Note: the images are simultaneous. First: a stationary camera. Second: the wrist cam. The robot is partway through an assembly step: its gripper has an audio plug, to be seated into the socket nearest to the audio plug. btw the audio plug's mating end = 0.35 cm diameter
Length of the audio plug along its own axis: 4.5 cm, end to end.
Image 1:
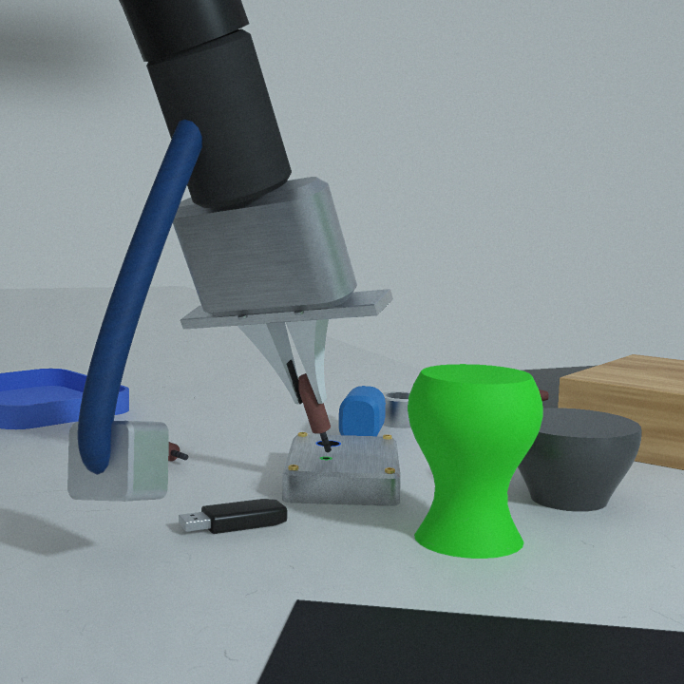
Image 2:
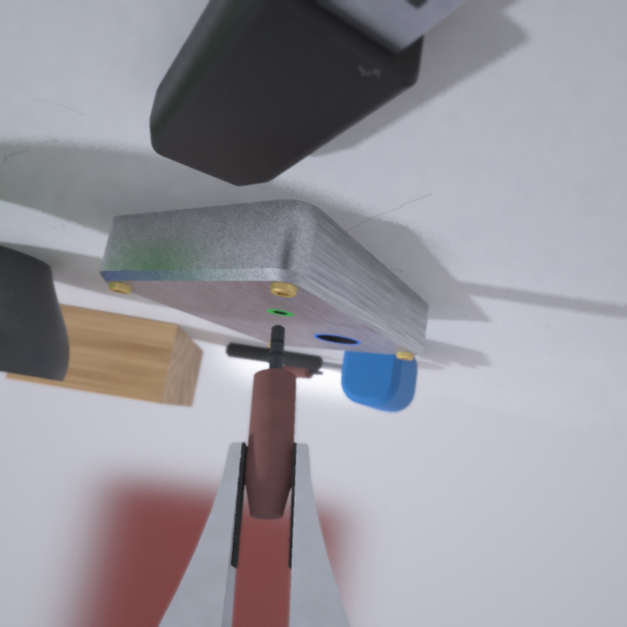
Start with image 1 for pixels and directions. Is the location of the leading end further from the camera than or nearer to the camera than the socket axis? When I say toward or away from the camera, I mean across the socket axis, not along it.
Further
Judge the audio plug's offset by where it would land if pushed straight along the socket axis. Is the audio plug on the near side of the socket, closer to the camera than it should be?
No
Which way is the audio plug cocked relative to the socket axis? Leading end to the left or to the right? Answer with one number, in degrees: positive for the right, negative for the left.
17
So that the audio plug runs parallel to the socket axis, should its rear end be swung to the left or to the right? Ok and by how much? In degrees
Right, 17°
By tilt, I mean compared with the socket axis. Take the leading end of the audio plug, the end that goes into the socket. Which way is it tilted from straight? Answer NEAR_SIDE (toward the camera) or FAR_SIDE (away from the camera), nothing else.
FAR_SIDE
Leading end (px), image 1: [328, 451]
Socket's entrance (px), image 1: [326, 458]
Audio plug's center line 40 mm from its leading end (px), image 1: [307, 385]
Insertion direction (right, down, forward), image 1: [-0.02, 0.99, 0.15]
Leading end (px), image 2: [278, 327]
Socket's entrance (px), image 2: [280, 312]
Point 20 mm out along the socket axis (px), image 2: [266, 392]
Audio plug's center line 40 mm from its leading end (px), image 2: [268, 489]
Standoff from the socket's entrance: 3.3 mm
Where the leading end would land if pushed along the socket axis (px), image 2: [280, 314]
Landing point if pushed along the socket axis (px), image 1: [328, 457]
